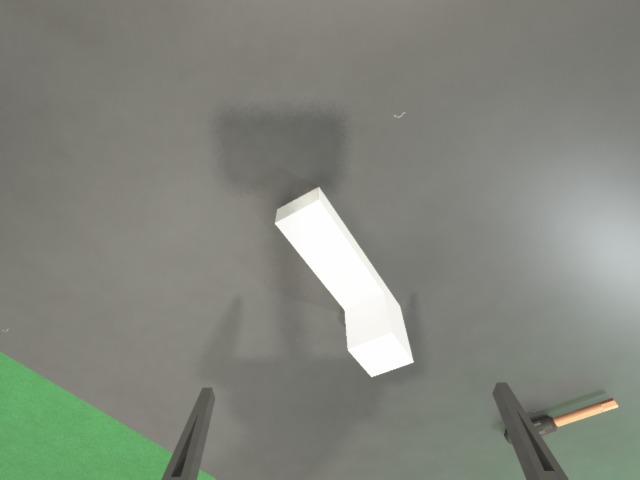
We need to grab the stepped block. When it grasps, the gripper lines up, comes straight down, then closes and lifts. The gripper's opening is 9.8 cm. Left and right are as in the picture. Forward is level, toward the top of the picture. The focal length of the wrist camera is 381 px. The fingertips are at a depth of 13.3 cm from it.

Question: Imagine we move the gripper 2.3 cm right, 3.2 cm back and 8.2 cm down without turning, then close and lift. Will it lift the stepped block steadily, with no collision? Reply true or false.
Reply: false
